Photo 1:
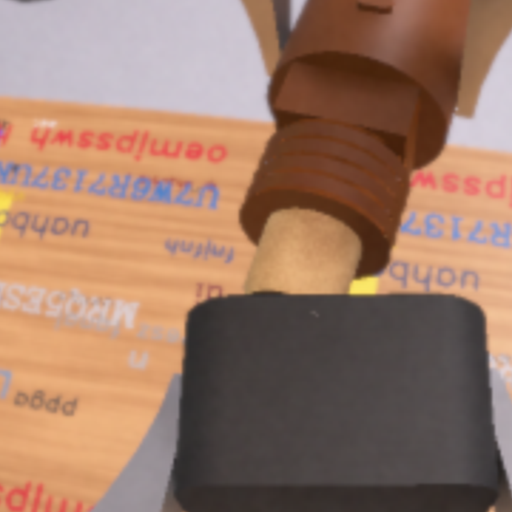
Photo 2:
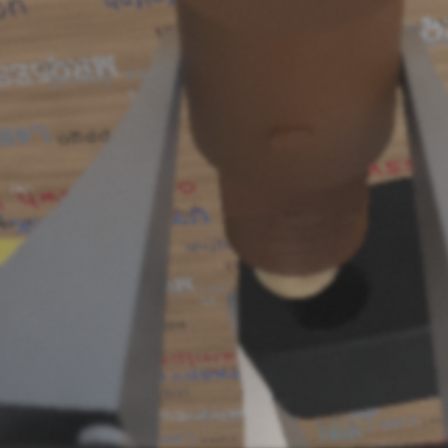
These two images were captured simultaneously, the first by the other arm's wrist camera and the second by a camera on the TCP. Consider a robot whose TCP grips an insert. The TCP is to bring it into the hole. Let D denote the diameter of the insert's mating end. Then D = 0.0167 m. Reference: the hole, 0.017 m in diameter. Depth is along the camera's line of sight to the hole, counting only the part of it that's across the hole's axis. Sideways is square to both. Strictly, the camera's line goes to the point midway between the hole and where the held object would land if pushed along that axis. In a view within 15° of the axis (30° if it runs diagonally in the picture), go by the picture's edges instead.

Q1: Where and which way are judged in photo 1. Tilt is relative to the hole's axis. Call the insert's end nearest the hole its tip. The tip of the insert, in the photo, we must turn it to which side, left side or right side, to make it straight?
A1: right
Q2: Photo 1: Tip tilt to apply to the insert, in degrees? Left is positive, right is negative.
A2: -16°
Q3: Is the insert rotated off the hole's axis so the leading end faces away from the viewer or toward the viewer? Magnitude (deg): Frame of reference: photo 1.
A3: 0°
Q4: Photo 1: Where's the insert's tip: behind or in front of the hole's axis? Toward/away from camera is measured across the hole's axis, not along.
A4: behind
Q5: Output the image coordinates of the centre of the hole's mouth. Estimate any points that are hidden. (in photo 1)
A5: (318, 329)
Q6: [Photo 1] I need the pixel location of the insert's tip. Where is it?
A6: (288, 313)
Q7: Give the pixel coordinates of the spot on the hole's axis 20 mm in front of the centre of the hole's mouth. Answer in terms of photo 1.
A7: (319, 219)
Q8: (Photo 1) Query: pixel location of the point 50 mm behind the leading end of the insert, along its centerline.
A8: (367, 85)
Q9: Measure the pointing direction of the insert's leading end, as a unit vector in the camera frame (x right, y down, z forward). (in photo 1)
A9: [-0.25, 0.85, -0.47]
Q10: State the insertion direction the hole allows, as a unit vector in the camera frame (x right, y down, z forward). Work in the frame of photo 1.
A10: [0.02, 0.88, -0.47]
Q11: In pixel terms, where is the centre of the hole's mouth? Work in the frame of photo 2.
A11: (327, 293)
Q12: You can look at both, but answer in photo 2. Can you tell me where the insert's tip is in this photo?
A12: (296, 268)
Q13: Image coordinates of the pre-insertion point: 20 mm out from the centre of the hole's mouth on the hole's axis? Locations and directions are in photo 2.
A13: (299, 234)
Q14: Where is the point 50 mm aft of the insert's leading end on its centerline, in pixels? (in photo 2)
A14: (291, 78)
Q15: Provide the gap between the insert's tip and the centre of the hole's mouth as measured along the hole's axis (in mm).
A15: 5 mm
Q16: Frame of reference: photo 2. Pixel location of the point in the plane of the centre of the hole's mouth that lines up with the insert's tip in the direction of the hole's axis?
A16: (302, 281)
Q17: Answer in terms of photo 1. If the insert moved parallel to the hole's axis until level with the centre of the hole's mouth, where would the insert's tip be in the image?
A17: (287, 341)
